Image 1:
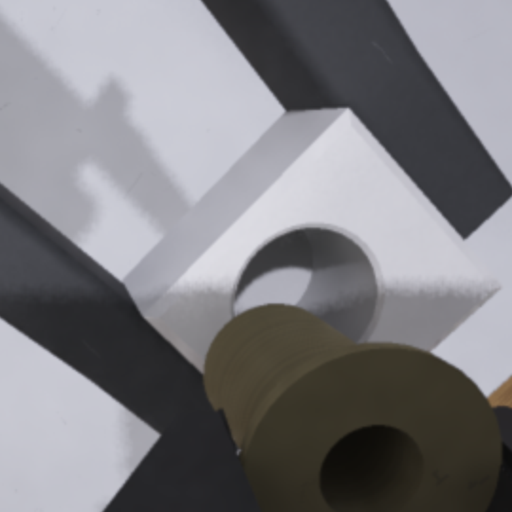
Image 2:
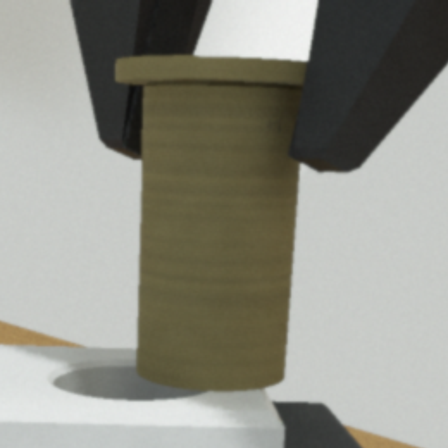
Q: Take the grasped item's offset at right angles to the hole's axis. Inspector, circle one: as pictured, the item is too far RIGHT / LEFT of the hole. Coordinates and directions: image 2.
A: Right

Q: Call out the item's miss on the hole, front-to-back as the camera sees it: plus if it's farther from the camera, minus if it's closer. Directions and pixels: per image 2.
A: +3.5 mm
